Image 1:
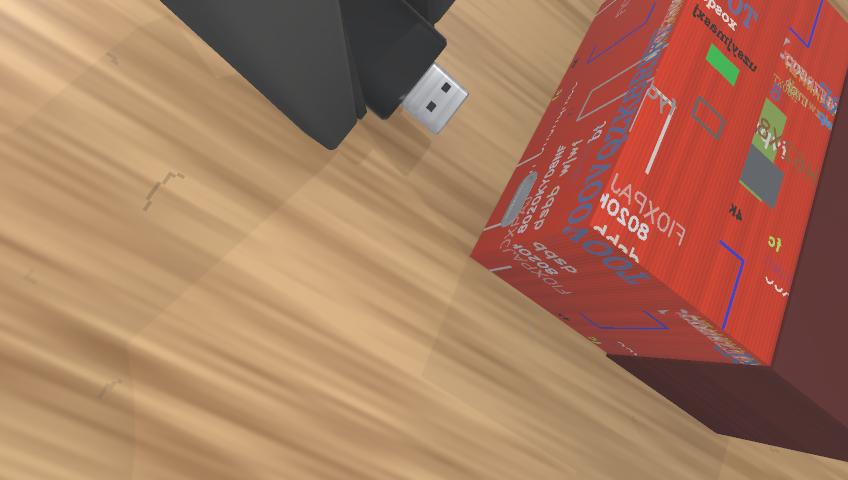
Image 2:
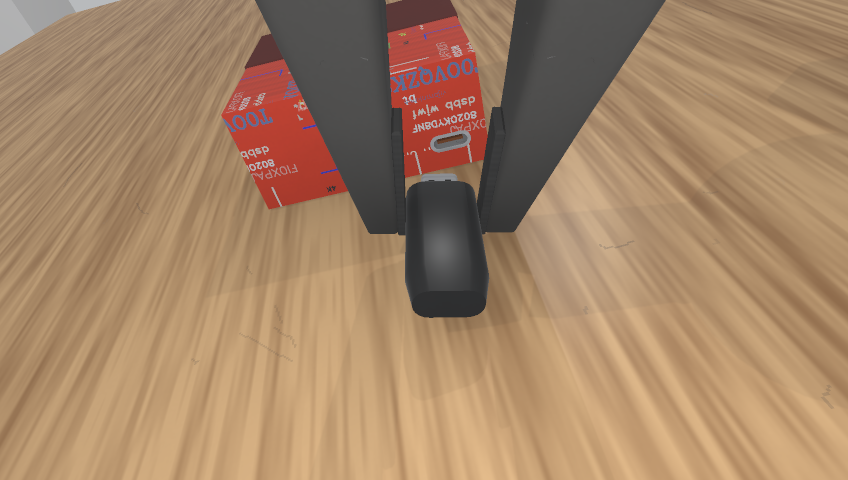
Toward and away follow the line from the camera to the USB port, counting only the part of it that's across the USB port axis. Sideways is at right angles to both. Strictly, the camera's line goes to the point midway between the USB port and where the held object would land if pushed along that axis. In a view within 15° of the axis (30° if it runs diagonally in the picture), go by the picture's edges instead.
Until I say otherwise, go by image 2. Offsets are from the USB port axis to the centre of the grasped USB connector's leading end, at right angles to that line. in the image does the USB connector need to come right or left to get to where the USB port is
right
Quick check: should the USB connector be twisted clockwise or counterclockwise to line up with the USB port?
counterclockwise
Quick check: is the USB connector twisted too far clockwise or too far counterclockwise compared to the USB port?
clockwise
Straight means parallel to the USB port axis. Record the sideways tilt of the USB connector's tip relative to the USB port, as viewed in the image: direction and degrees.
Right, 4°
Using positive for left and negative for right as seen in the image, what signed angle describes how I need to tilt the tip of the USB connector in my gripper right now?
4°
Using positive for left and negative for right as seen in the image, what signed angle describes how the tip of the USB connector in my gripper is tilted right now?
-4°
